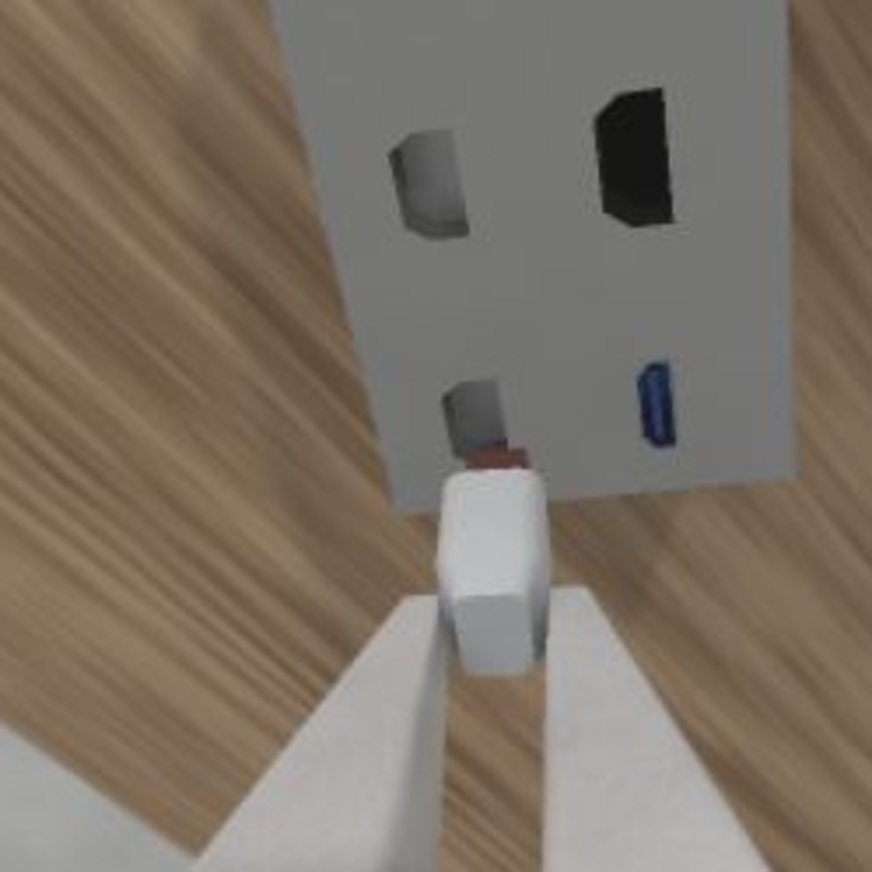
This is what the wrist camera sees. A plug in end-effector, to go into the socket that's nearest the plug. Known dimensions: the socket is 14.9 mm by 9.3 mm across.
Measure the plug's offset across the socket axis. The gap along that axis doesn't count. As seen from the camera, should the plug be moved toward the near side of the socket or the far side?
far
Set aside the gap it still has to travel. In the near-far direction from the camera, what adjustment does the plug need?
Move it farther from the camera.
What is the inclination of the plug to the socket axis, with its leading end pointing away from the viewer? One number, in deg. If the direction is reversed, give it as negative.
-5
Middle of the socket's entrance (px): (475, 424)
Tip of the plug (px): (500, 490)
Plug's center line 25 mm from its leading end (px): (495, 609)
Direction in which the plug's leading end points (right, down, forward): [-0.01, -0.68, 0.73]
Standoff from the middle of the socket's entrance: 24.0 mm
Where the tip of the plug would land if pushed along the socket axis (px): (514, 412)
